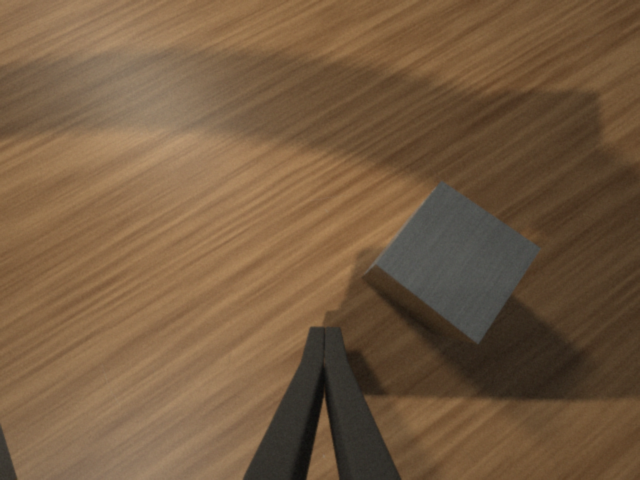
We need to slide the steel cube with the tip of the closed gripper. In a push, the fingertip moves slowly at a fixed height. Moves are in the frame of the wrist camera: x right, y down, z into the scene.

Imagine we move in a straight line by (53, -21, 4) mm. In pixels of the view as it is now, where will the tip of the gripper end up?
(428, 300)

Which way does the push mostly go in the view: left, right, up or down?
right

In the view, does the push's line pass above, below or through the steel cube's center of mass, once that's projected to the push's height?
Below it

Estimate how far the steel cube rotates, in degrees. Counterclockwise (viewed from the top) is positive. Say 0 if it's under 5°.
28
